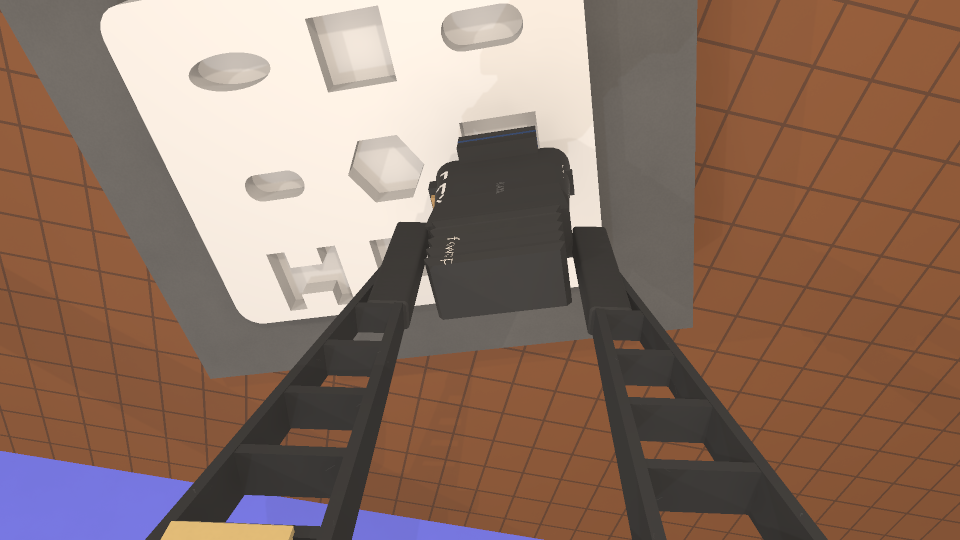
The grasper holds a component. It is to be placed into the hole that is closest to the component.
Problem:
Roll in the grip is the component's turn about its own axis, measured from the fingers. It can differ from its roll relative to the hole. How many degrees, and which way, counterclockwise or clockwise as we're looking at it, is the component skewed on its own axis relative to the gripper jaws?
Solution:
10 degrees counterclockwise
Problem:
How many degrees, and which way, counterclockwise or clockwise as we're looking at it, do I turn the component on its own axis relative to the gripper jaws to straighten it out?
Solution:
10 degrees clockwise
